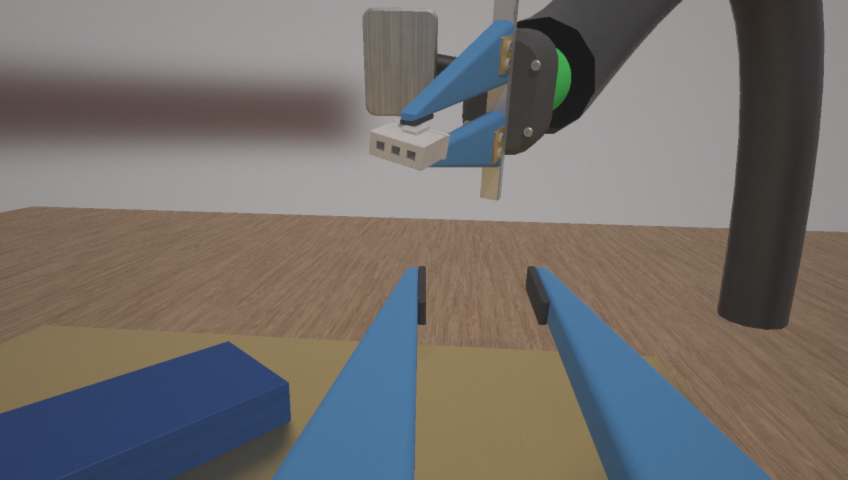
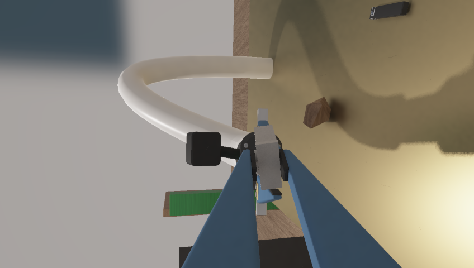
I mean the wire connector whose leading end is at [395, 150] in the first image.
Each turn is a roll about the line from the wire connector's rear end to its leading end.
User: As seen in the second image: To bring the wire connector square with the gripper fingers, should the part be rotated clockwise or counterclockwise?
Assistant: clockwise
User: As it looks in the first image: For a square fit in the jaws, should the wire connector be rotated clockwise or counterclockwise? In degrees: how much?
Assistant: 8 degrees counterclockwise
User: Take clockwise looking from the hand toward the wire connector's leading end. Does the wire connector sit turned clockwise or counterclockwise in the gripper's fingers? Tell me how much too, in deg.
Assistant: 8 degrees counterclockwise
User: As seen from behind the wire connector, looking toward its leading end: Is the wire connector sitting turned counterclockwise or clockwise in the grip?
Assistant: counterclockwise
